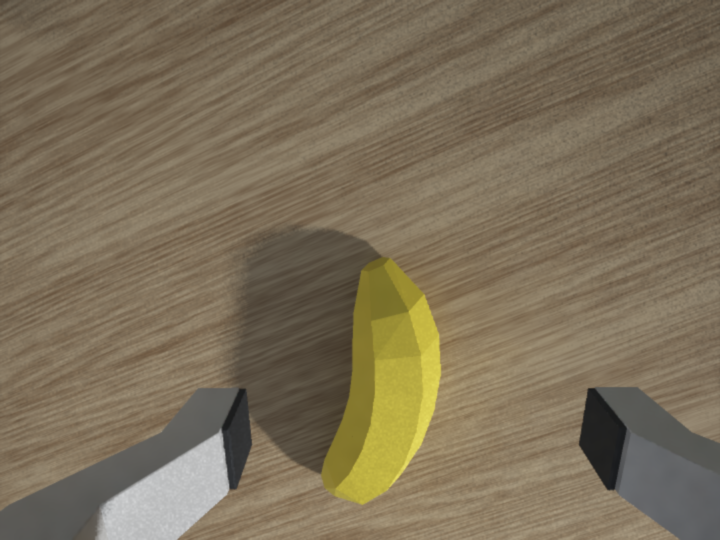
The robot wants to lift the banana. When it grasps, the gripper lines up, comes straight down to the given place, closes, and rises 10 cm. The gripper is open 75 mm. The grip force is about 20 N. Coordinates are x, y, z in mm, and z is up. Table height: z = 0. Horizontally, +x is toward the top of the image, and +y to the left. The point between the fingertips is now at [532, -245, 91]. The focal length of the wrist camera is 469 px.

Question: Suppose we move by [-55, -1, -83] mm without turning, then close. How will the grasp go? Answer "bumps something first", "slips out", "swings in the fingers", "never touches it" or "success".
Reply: success

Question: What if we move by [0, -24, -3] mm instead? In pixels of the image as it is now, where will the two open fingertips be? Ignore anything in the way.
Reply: [354, 409] and [680, 408]
